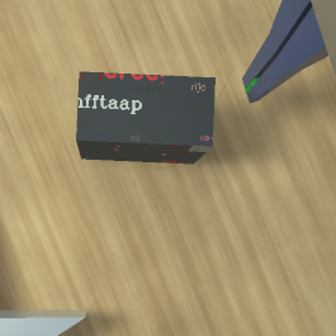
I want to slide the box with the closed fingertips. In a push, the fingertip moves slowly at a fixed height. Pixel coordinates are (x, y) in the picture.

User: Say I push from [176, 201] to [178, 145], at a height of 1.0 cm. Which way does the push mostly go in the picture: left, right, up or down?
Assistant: up

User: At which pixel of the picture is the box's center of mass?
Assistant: [141, 122]

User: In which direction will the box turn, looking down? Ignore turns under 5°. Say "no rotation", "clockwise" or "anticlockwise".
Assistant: anticlockwise
